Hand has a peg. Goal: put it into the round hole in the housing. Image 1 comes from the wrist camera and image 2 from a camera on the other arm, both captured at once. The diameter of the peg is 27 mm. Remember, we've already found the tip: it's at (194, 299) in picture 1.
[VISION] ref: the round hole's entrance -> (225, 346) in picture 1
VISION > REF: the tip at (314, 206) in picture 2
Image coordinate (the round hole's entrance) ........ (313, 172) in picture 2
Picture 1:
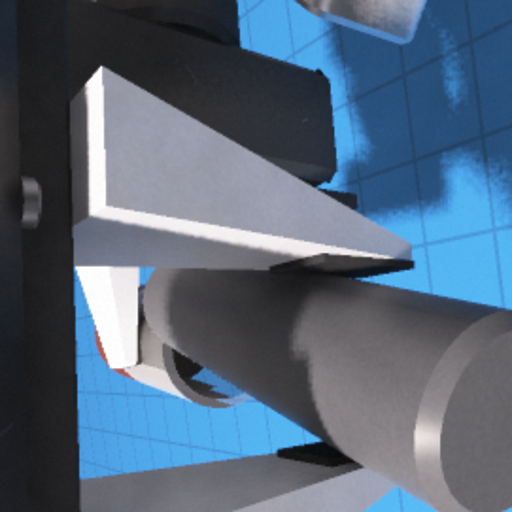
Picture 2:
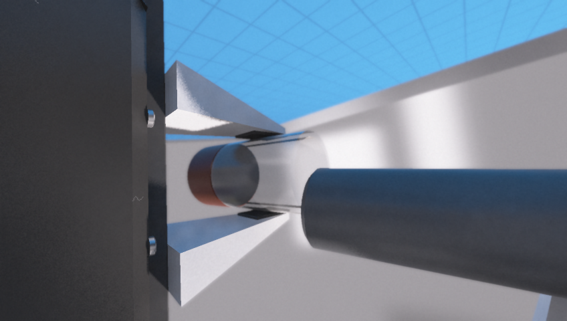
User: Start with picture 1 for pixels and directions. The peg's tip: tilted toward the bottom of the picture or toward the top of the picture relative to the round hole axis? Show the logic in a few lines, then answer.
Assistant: Tip at (194, 299)
50 mm back along its center line: (281, 333)
If it were straight, that would be at (293, 305)
The difference has a component of 29.8 px toward the bottom of the picture
At about 4.99 px/mm, that's 29.8 / 4.99 = 6.0 mm
Its tail end leans asin(6.0 / 50) = 7° that way, so its tip points toward the top of the picture
Final answer: up
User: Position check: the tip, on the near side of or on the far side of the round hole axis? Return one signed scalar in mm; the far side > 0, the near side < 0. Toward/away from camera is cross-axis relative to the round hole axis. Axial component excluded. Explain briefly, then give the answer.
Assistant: Picture 1: tip at (194, 299), round hole at (225, 346)
Picture 2: tip at (314, 206), round hole at (313, 172)
Let g be the gap along the axis, d the offset away from picture 1's camera, and s the offset downward in picture 1
s ≈ -11.6 mm
In picture 1 it looks -10.1 mm out along the axis: 0.43 g + 0.9 d + 0.07 s = -10.1
In picture 2 it looks -0.3 mm out along the axis: 0.89 g + 0.05 d + 0.46 s = -0.3
Solving: g = 6.4 mm, d = -13.4 mm
Final answer: -13.4
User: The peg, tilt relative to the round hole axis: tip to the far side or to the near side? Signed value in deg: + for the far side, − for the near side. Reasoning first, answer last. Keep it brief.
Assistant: If it were straight, the peg would be seen about 22° from end-on
It's seen about 21° from end-on
Its tail end leans 22 - 21 = 1° to the near side, so its tip points to the far side
Final answer: 1
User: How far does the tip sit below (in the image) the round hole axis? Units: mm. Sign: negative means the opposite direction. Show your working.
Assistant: Tip at (194, 299), round hole at (225, 346)
Gap along the axis ≈ 6.4 mm
Pushed straight in, it lands at (185, 299)
Its miss has a component of 41.6 px toward the top of the picture
Scale that way ≈ 3.59 px/mm
Offset = 41.6 / 3.59 = 11.6 mm
Final answer: -11.6
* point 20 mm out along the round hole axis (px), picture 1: (258, 352)
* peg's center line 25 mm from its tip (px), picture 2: (395, 214)
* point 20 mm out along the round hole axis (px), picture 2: (362, 170)
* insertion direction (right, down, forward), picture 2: [-0.81, 0.06, 0.58]
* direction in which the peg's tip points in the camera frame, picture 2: [-0.88, 0.01, 0.48]
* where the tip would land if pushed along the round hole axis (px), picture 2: (298, 205)
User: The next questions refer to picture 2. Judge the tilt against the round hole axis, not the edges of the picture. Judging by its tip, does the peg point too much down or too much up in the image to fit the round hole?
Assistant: up
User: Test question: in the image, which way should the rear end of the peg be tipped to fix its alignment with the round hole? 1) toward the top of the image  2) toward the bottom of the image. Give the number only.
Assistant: 1
